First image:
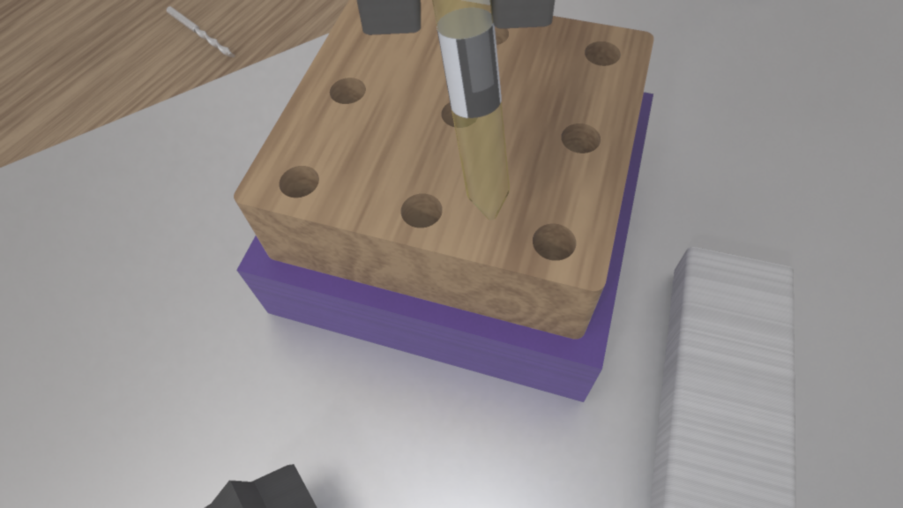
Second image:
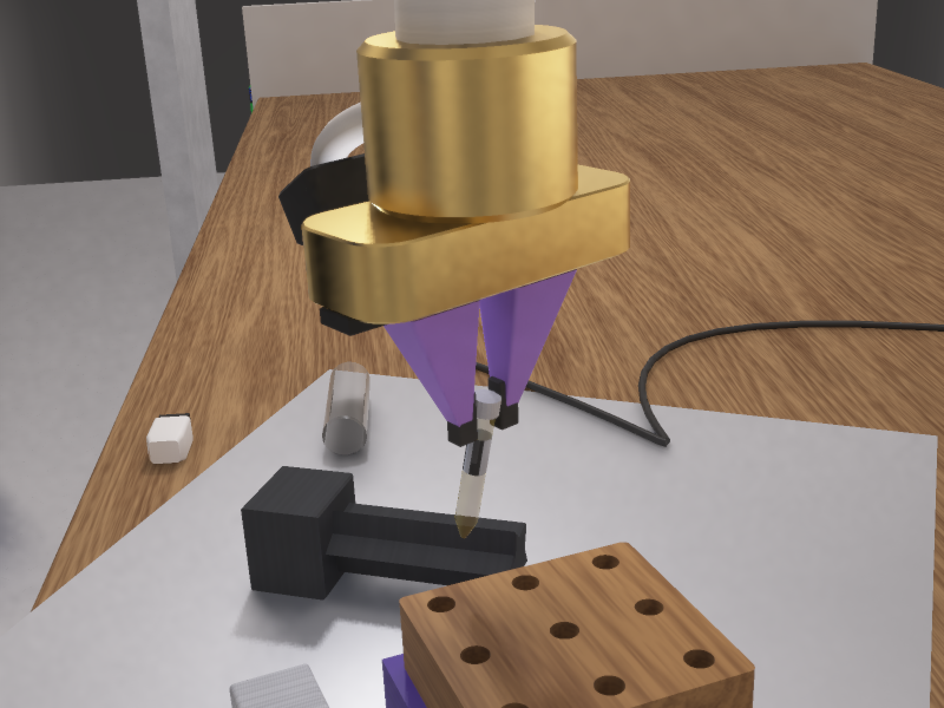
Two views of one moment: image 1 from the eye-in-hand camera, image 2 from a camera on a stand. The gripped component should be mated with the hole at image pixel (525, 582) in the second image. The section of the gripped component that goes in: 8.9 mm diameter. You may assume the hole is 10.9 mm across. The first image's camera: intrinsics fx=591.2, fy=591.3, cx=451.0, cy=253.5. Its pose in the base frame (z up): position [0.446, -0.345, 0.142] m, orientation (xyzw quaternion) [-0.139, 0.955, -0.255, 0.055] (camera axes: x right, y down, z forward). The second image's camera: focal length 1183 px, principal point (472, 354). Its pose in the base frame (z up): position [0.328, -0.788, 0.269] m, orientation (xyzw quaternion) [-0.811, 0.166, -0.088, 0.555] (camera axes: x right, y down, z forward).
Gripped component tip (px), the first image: (491, 216)
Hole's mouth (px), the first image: (421, 210)
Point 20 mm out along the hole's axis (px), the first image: (414, 161)
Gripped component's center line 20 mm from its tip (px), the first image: (481, 145)
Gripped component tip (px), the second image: (463, 536)
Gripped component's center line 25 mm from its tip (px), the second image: (472, 481)
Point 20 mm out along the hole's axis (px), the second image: (524, 537)
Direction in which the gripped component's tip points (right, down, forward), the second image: [-0.14, 0.90, 0.41]
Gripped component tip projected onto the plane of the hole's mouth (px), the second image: (465, 582)
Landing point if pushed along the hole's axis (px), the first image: (489, 262)
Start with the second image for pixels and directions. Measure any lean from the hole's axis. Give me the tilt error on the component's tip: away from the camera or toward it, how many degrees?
Away from the camera, 3.0°
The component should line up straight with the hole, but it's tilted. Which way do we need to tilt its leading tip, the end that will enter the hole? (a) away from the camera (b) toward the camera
b
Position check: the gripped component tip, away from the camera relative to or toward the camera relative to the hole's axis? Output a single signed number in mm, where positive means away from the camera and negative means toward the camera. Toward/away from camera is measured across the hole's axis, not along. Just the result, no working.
+1.8
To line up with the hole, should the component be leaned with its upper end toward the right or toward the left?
Its upper end should be leaned toward the left.
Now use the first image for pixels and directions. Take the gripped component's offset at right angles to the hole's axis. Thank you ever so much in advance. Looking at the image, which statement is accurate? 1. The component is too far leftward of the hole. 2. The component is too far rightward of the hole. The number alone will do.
2
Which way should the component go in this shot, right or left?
It should go left.
